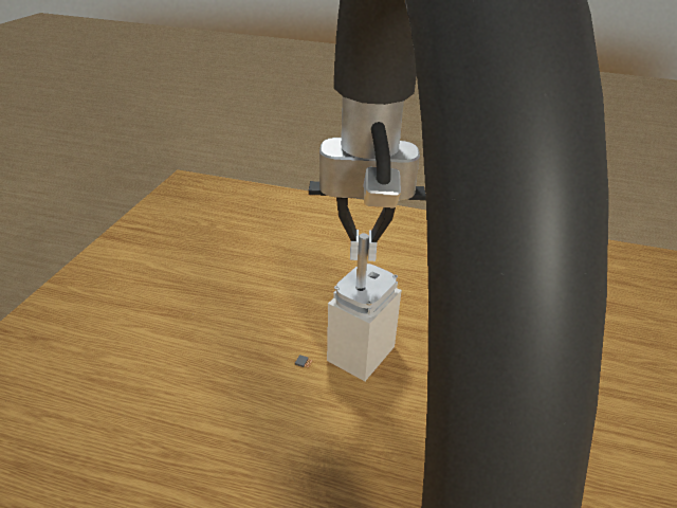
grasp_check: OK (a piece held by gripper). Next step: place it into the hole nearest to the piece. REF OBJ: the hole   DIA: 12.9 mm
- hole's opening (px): [360, 287]
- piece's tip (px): [360, 285]
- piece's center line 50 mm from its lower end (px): [362, 252]
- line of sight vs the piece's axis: 51°
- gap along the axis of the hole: 3 mm
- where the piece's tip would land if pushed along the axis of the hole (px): [360, 287]
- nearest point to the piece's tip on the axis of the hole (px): [360, 285]
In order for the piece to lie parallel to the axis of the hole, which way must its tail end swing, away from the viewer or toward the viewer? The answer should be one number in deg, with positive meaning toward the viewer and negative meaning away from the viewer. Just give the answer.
0
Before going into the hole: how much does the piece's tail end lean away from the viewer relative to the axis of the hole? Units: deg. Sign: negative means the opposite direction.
0
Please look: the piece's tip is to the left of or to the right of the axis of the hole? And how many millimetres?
0 mm
